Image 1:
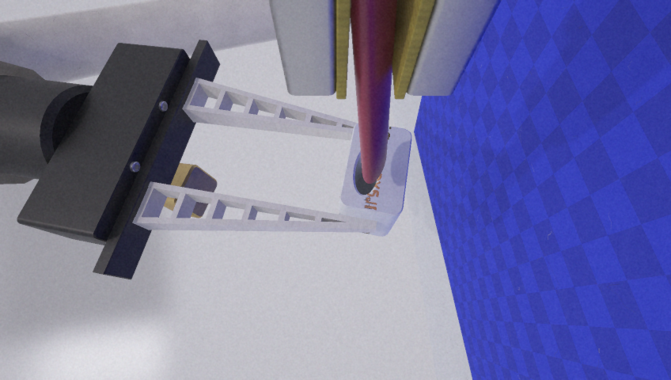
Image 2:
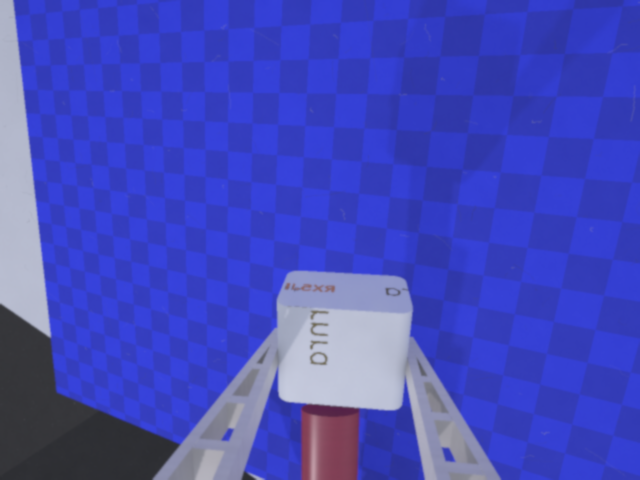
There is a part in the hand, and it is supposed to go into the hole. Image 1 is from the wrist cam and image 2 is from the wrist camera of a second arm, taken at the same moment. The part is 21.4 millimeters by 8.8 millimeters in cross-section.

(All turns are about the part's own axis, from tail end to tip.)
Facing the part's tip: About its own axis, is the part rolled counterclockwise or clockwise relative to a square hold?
Counterclockwise

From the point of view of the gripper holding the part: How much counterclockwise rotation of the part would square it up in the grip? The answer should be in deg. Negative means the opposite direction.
15

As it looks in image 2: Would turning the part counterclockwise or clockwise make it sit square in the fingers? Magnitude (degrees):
15 degrees clockwise
